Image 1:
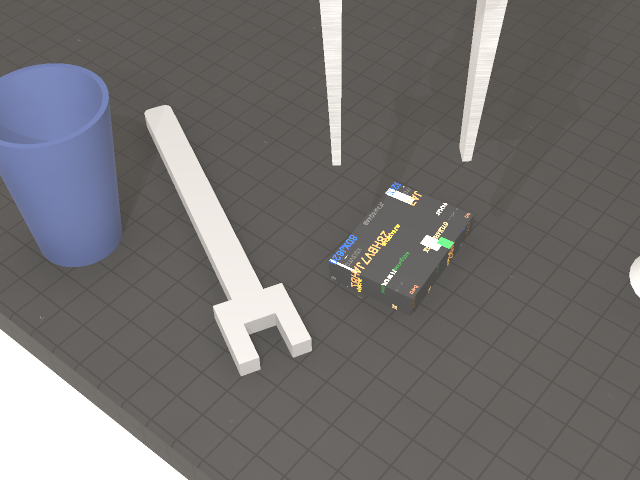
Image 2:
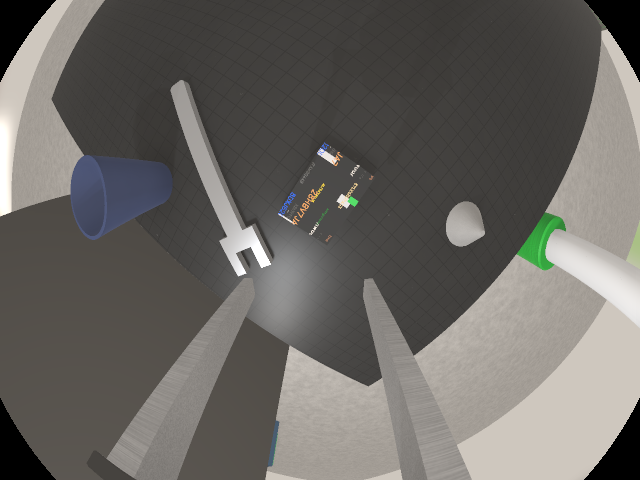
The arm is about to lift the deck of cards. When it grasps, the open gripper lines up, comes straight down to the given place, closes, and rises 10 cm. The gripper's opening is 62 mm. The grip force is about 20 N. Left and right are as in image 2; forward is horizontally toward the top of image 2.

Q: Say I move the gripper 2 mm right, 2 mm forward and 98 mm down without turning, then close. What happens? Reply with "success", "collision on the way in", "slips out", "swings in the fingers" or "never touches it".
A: never touches it

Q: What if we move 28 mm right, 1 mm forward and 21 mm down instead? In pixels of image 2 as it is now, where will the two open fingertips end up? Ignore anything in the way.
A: (305, 269) and (400, 268)

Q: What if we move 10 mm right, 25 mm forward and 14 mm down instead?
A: (272, 237) and (379, 236)
